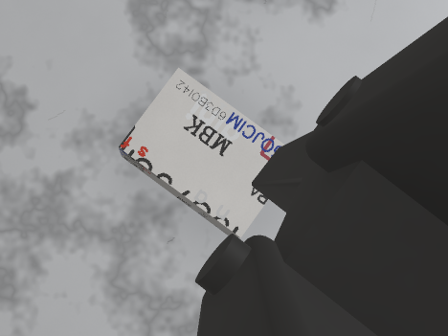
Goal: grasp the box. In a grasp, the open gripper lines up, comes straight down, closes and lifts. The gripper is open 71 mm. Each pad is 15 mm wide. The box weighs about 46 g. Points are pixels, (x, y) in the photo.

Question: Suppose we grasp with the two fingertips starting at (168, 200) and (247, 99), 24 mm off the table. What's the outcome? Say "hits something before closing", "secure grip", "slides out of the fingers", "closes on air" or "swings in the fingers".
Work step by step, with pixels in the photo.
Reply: Way in: clear.
The fingers overlap it by 22 mm from their tips.
Width at the pads: 51 mm
Once gripped, the pads press on it head-on.
Weight: about 46 g
Center of mass: (204, 156), 1 mm horizontally from the middle of where it's gripped
The pads can hold that.
Answer: secure grip
